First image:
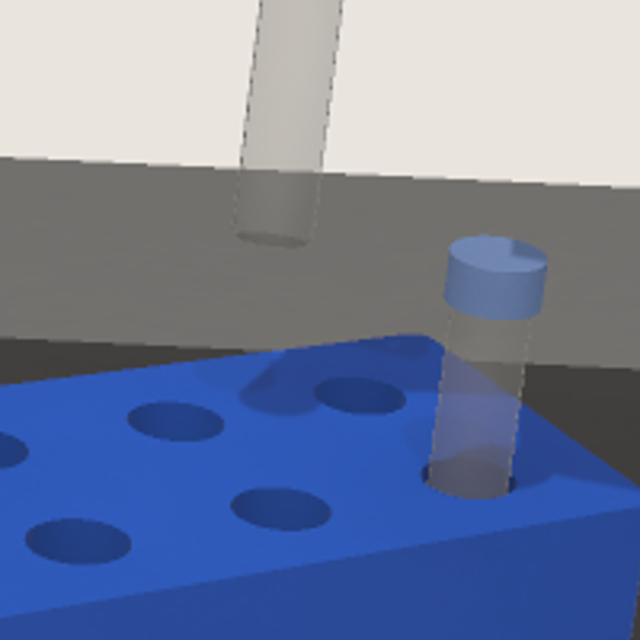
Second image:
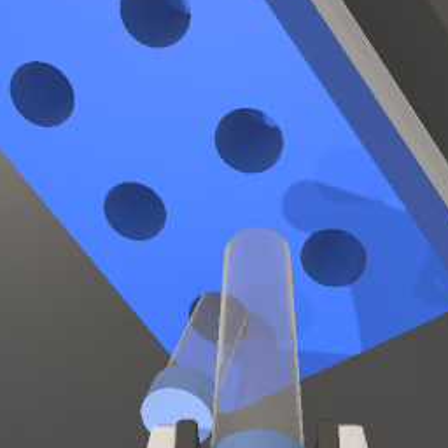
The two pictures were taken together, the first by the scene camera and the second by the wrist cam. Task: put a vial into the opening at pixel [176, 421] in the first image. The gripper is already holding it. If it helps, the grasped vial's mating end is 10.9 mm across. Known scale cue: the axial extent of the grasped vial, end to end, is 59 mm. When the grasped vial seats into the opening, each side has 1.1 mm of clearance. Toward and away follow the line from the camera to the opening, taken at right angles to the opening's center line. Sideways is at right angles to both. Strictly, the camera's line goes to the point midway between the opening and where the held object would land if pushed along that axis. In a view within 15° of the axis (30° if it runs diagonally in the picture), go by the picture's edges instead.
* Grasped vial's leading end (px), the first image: (271, 239)
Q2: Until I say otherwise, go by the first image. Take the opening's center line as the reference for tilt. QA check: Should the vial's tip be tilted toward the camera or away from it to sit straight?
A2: The tip should be tilted 11° away from the camera.
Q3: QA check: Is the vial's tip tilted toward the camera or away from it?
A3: The tip is tilted 11° toward the camera.
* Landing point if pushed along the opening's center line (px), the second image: (283, 190)
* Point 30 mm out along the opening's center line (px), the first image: (197, 216)
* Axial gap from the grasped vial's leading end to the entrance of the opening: 25.6 mm
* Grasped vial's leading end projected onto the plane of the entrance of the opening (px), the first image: (252, 411)
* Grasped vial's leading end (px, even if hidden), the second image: (257, 253)
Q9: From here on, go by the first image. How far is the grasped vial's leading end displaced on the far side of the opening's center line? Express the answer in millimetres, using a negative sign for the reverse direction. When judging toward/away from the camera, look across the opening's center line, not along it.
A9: 5.8
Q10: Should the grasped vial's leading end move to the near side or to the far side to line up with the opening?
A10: Near side
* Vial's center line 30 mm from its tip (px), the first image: (299, 21)
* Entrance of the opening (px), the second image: (248, 141)
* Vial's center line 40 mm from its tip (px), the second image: (257, 406)
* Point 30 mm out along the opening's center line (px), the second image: (210, 209)
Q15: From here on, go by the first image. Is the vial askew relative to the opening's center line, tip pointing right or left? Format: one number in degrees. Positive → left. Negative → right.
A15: 1
